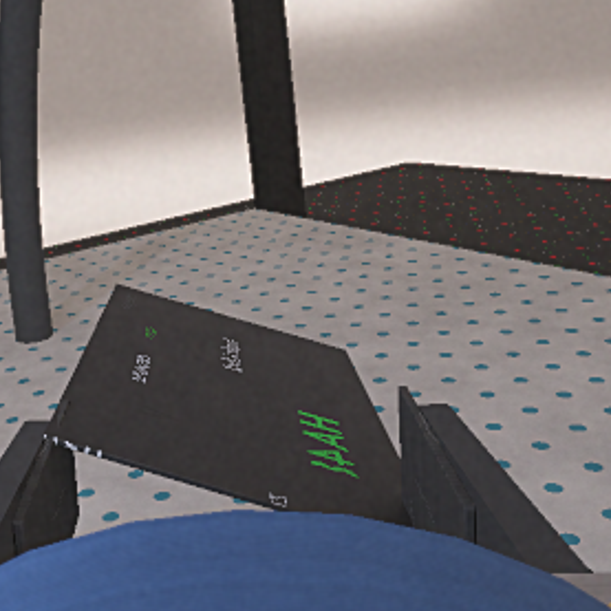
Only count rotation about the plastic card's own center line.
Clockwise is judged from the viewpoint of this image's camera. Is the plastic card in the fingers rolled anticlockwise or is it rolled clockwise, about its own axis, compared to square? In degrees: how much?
clockwise, 19 deg
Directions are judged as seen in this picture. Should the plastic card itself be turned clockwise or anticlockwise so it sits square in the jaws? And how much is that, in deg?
anticlockwise, 19 deg
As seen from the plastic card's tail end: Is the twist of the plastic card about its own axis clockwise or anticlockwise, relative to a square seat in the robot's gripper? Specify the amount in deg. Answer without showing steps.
clockwise, 19 deg
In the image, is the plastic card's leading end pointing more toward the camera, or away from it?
away
